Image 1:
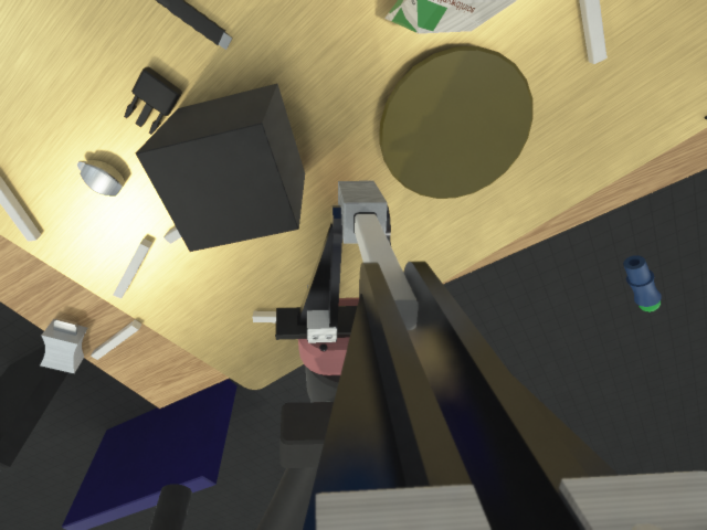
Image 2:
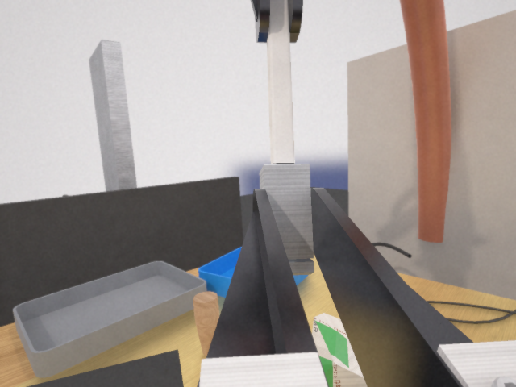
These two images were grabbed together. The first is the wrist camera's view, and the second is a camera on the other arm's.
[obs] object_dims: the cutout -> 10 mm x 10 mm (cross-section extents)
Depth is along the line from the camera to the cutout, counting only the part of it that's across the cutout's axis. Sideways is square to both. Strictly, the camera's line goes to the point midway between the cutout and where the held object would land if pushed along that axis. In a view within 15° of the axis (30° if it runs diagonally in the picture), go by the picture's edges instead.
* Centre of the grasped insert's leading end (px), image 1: [365, 224]
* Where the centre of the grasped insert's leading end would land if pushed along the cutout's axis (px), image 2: [282, 167]
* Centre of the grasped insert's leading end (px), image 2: [282, 164]
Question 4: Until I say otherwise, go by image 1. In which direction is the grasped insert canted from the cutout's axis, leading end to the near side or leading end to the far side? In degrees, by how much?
0.0 deg
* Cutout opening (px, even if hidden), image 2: [282, 167]
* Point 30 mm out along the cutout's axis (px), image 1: [375, 250]
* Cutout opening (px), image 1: [365, 223]
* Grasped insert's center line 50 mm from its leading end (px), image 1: [385, 275]
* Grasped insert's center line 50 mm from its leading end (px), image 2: [278, 49]
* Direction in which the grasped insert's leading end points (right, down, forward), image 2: [0.03, 1.00, -0.08]
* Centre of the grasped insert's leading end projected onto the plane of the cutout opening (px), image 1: [365, 223]
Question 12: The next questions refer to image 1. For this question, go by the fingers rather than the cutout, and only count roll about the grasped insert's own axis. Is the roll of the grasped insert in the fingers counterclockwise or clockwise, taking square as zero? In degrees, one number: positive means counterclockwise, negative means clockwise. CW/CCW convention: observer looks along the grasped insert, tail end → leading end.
0.0
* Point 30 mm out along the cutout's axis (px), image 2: [280, 97]
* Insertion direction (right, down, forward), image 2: [0.03, 1.00, -0.08]
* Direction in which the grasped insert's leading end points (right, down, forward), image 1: [-0.07, -0.41, 0.91]
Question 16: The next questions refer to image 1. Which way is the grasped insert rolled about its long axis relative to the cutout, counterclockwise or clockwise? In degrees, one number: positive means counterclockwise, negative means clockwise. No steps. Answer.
0.0
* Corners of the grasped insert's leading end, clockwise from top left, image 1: [355, 214], [376, 214], [375, 234], [354, 235]
